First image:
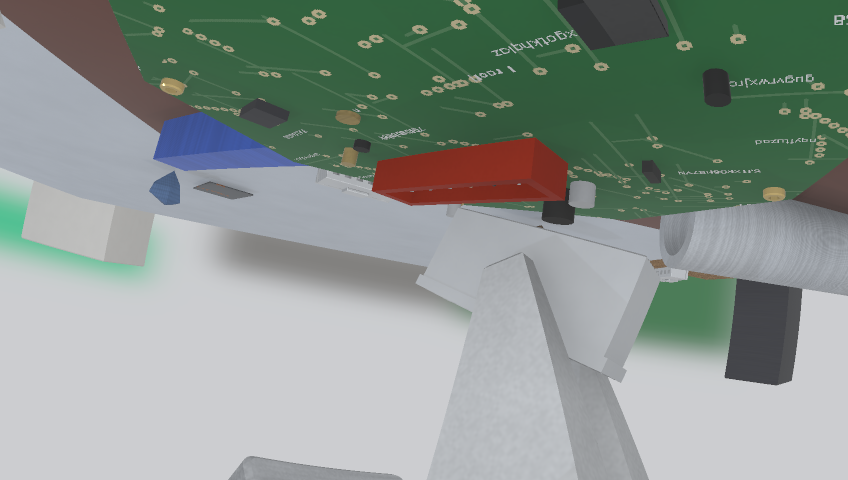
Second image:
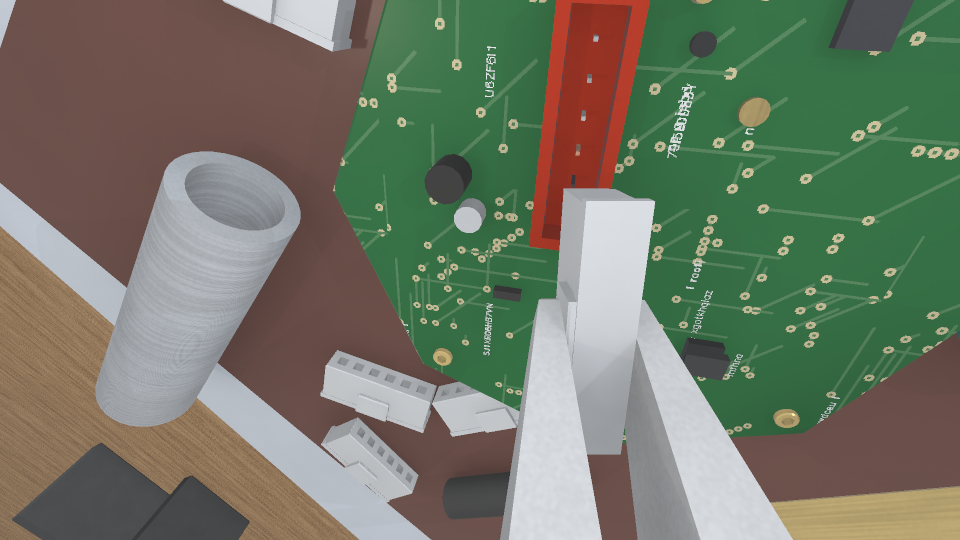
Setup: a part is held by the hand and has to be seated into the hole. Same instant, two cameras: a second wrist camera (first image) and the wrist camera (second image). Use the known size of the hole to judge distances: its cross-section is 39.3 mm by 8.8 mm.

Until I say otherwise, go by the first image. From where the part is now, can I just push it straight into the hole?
Not yet. Tilt the part's rear end 17° right, pivoting on its leading end. Twist it 3° clockwise, as seen from its rear end. Move the part 18 mm left and 18 mm away from the camera. Then push it straight in.
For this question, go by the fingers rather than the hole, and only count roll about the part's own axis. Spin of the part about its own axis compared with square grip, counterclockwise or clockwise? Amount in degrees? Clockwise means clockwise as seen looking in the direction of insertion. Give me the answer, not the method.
0°
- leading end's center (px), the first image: (550, 237)
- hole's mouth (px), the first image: (458, 194)
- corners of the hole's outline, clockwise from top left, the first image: (384, 193), (526, 183), (549, 197), (410, 203)
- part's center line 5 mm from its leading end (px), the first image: (537, 264)
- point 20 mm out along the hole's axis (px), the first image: (443, 287)
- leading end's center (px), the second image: (579, 296)
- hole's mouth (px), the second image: (580, 138)
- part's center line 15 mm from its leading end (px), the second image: (601, 334)
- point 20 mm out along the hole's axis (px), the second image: (578, 177)
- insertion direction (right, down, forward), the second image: [0.21, -0.50, 0.84]
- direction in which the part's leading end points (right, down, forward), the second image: [-0.01, -0.32, 0.95]
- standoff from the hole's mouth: 10 mm
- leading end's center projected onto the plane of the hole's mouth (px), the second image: (580, 269)
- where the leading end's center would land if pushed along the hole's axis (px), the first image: (556, 182)
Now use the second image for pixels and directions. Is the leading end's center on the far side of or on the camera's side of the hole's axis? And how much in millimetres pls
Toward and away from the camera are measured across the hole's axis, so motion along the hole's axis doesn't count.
far side, 26 mm
